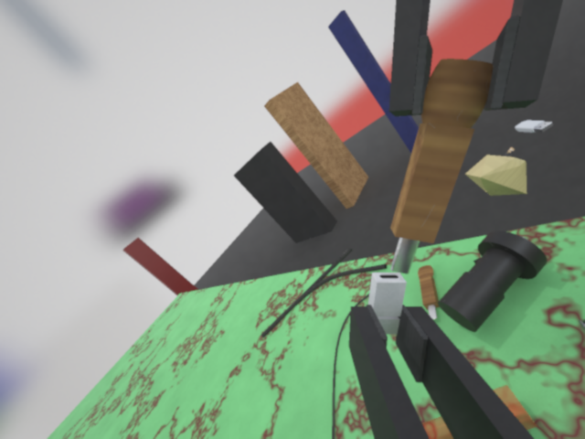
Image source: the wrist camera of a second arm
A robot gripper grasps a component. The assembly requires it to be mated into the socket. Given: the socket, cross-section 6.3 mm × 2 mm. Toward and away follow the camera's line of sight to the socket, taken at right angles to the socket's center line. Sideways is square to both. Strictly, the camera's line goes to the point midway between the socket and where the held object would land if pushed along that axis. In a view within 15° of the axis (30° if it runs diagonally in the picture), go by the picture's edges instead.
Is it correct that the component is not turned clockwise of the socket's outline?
No
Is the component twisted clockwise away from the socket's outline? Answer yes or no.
Yes
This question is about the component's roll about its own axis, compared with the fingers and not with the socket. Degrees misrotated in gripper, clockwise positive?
-22°
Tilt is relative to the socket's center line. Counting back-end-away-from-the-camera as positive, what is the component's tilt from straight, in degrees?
3 degrees
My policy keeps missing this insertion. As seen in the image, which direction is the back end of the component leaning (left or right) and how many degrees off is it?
Right, 7 degrees
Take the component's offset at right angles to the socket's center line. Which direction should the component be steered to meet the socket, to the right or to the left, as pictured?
It should be steered to the left.
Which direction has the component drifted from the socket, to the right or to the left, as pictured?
It has drifted to the right.
